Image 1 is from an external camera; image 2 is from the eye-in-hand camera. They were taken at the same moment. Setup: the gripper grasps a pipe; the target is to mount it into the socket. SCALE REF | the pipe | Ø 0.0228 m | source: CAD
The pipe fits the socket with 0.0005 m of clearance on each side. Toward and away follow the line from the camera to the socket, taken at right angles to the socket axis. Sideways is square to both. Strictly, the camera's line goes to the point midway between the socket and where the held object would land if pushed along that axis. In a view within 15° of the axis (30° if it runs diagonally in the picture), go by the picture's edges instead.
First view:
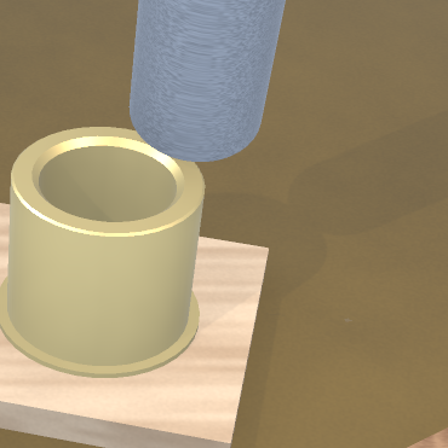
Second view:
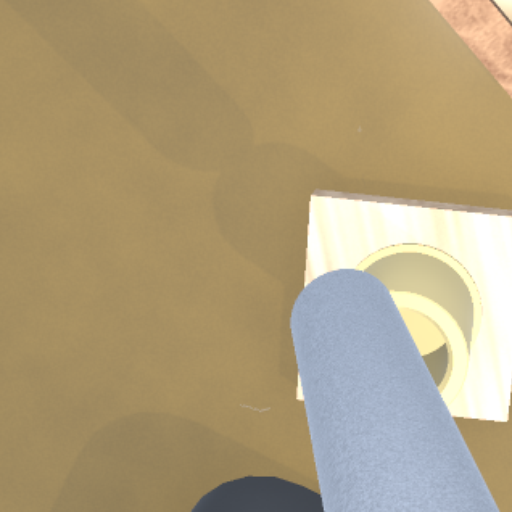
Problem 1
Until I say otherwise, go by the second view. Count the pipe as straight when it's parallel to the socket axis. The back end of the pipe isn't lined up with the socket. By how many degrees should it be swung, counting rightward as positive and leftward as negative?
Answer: -16°
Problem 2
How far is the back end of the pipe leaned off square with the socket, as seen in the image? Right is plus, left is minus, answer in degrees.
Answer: 16°
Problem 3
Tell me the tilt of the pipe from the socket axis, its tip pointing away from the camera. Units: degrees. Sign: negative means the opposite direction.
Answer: 7
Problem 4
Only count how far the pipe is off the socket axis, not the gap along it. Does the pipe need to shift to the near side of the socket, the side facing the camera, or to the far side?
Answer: far
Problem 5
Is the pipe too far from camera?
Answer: No
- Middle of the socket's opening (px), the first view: (108, 177)
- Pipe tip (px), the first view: (195, 110)
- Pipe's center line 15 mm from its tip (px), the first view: (204, 49)
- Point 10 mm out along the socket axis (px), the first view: (112, 127)
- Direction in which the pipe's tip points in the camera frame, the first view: [-0.04, 0.55, 0.84]
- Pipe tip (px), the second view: (343, 318)
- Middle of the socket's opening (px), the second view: (396, 359)
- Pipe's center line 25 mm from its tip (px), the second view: (359, 365)
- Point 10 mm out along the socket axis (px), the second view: (390, 379)
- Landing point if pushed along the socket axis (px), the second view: (350, 303)
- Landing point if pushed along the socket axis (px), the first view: (190, 153)
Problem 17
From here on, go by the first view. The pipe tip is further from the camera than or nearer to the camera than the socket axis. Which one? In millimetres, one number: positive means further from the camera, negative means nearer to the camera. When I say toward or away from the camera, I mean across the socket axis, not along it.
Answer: 10
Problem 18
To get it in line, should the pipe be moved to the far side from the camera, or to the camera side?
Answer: To the camera side, 10 mm.
